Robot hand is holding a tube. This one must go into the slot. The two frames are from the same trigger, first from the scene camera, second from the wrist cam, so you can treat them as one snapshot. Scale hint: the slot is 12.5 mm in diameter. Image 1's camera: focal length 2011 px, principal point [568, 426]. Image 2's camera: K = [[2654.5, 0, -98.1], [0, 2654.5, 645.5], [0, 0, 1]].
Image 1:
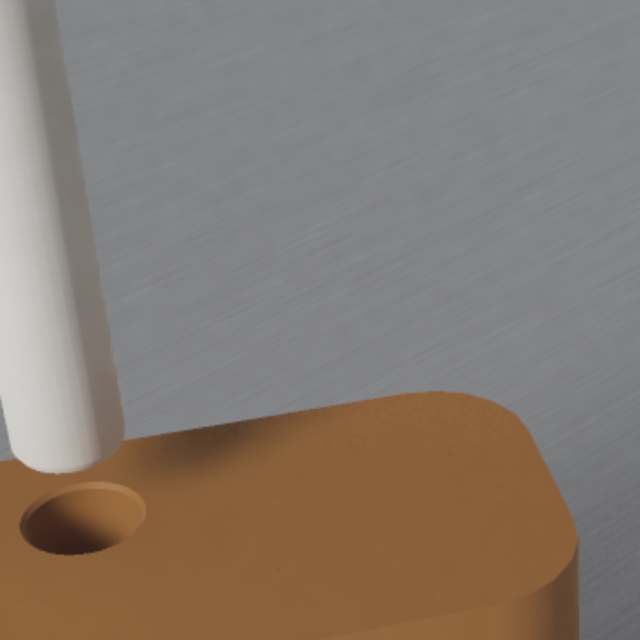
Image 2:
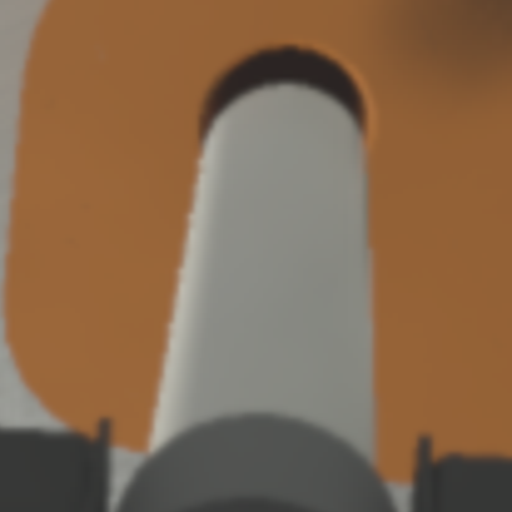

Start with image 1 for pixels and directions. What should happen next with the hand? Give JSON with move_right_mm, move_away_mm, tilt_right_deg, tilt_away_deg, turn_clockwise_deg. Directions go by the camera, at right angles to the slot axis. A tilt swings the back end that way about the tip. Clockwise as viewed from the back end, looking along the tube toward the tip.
{"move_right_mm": 0.0, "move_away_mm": 0.2, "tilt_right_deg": 0, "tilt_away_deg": 0, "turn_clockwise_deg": 0}
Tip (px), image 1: [69, 444]
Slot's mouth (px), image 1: [83, 517]
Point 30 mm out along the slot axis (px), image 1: [39, 277]
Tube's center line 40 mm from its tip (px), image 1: [6, 97]
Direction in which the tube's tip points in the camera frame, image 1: [0.02, 0.83, 0.55]
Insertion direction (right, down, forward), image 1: [0.01, 0.83, 0.55]
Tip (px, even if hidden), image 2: [284, 162]
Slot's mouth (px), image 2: [286, 127]
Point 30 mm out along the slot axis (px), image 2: [279, 238]
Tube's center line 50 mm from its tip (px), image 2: [267, 387]
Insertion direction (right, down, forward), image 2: [0.15, -0.42, 0.89]
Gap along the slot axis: 10 mm
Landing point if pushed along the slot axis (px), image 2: [286, 129]
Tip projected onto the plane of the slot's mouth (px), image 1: [83, 518]
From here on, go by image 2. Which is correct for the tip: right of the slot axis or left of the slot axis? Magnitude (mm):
0 mm
